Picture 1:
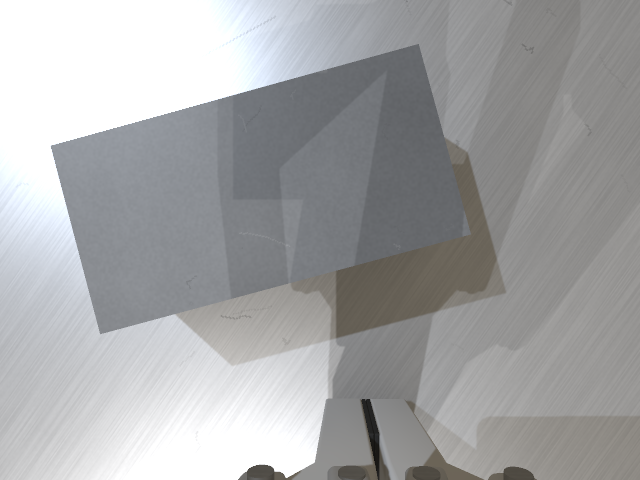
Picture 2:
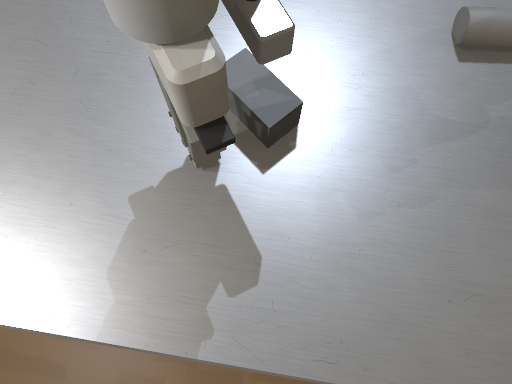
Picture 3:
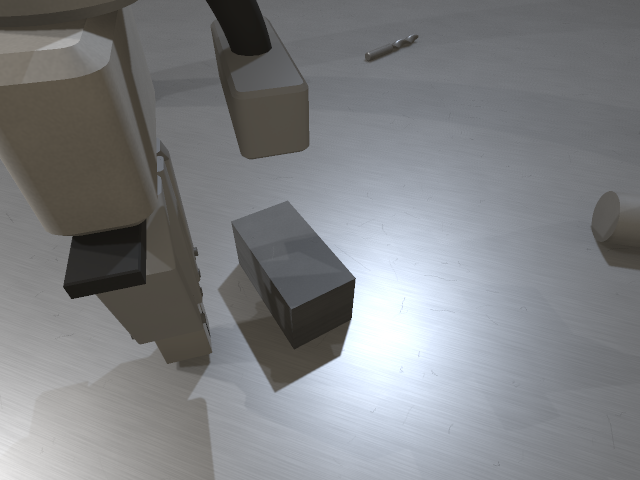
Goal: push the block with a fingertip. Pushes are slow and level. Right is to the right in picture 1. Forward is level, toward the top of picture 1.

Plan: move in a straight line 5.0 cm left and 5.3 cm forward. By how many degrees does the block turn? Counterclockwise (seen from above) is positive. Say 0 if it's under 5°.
-32
